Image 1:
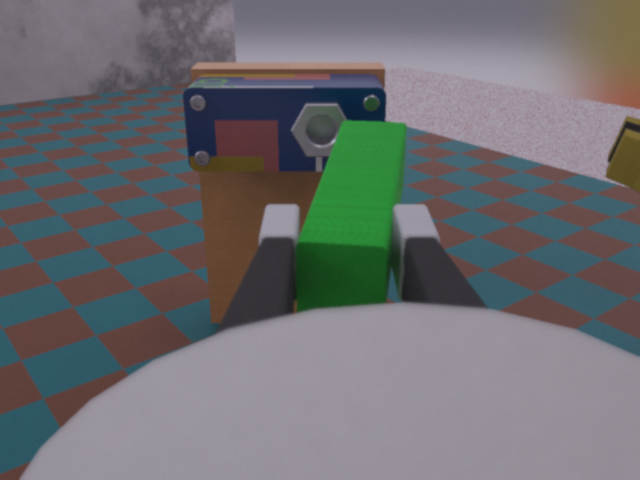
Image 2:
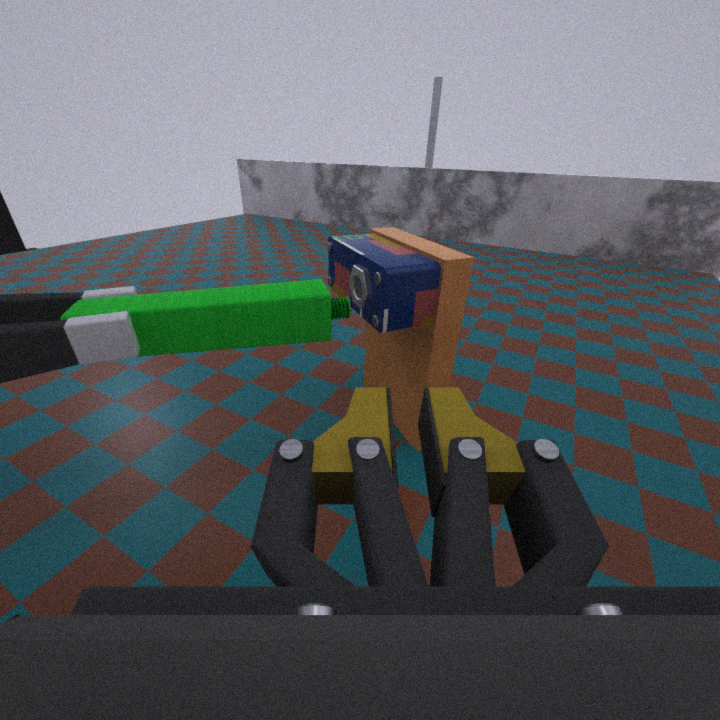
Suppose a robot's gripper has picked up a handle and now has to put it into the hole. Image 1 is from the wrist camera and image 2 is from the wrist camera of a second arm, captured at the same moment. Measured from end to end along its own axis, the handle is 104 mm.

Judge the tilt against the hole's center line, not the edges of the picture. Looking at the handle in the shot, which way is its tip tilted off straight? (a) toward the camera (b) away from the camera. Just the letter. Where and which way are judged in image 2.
a

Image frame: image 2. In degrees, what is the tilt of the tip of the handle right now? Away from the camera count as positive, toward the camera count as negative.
-8°

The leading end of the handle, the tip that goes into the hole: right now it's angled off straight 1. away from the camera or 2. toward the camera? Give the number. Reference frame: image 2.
2

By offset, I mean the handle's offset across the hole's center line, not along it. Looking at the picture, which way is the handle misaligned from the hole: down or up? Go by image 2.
Down

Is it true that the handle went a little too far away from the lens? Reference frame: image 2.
No

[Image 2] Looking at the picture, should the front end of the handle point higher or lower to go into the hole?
higher
